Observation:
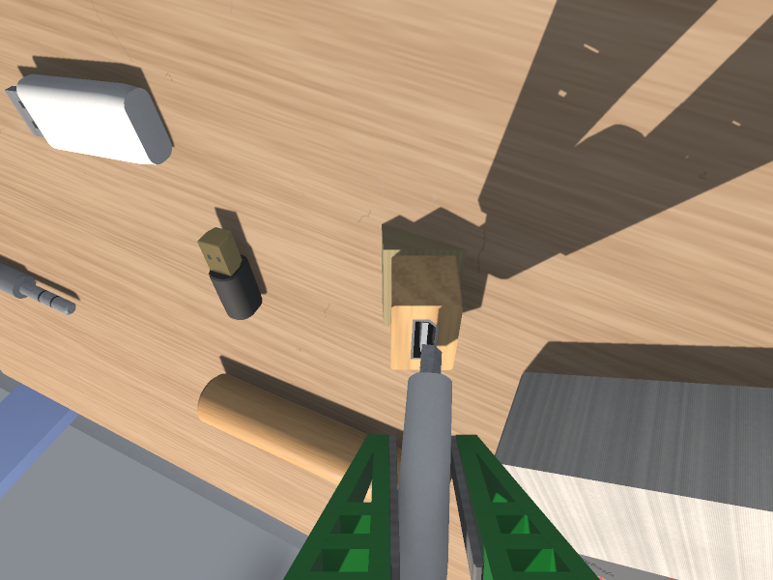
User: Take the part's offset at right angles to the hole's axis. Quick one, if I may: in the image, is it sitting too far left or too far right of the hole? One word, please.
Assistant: right

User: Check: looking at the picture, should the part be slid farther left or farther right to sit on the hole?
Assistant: Farther left

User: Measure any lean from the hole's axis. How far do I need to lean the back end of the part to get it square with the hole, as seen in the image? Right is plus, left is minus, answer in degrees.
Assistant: 6°

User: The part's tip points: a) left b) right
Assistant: b
